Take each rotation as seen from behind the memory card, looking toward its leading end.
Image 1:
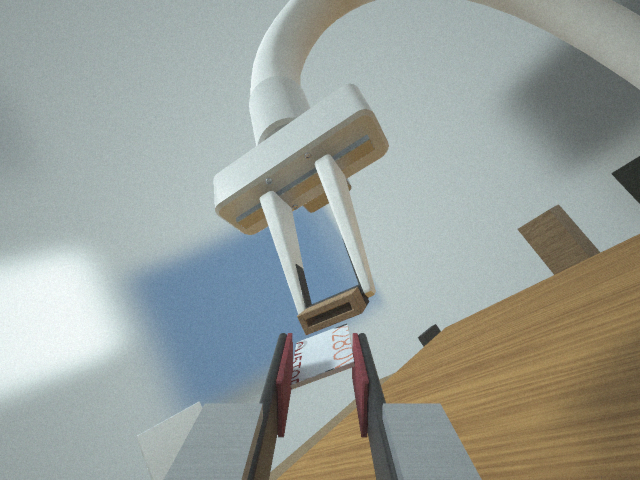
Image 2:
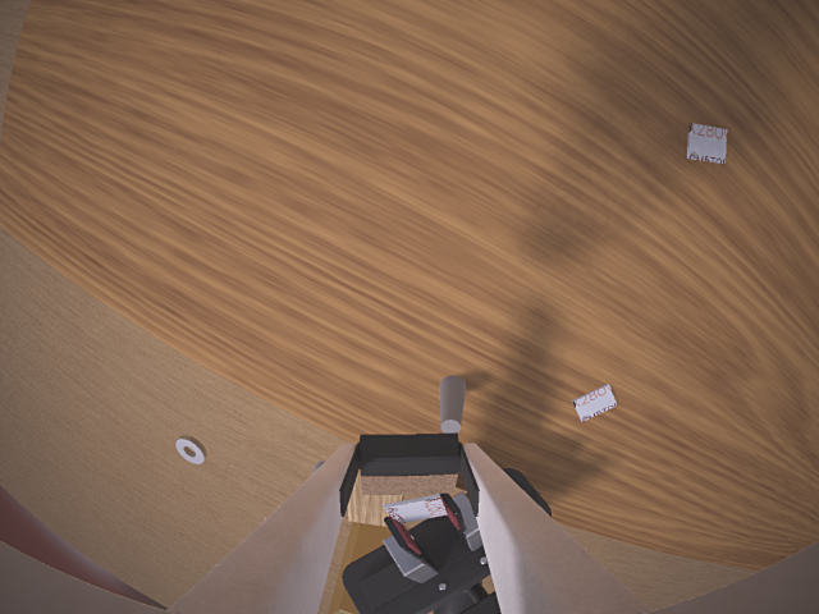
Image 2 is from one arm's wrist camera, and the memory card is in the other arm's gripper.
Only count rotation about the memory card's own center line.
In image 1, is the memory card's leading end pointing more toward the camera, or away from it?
away
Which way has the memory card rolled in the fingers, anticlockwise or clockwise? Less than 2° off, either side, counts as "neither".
anticlockwise
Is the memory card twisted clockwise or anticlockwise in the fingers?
anticlockwise
